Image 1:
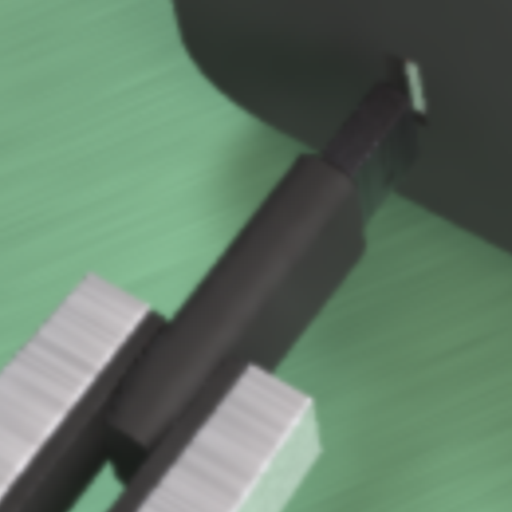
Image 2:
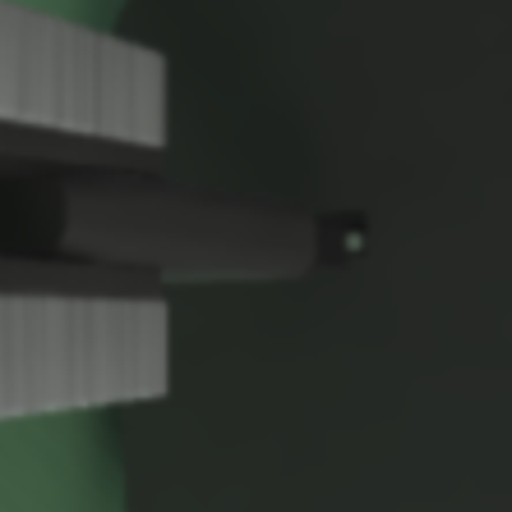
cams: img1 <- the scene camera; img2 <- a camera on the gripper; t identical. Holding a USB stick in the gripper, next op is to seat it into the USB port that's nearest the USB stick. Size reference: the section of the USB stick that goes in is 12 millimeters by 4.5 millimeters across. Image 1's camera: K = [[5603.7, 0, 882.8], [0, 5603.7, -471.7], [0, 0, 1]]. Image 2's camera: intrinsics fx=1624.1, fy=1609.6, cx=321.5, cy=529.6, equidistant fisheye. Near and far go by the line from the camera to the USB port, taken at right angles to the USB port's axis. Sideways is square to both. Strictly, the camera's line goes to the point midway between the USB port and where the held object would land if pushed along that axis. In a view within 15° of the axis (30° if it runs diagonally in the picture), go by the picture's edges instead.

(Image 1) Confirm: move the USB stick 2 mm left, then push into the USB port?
Not yet. Twist the USB stick 2 degrees counterclockwise, as seen from its back end. Then make that move, and slide it straight in.
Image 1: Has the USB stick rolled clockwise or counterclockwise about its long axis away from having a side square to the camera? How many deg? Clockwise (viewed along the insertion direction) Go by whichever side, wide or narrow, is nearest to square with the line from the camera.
Counterclockwise, 21 degrees
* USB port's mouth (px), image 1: [404, 88]
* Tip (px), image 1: [400, 117]
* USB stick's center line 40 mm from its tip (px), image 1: [177, 403]
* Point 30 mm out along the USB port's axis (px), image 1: [240, 301]
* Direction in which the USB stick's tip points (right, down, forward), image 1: [0.53, -0.68, 0.51]
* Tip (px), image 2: [297, 249]
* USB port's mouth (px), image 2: [313, 236]
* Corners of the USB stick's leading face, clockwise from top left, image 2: [246, 230], [350, 225], [350, 269], [246, 273]
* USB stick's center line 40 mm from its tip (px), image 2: [57, 223]
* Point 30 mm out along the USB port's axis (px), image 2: [148, 216]
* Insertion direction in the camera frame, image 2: [0.47, -0.10, 0.88]
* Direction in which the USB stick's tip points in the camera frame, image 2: [0.47, -0.10, 0.88]
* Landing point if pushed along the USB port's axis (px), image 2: [311, 251]
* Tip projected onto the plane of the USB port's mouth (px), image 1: [416, 96]
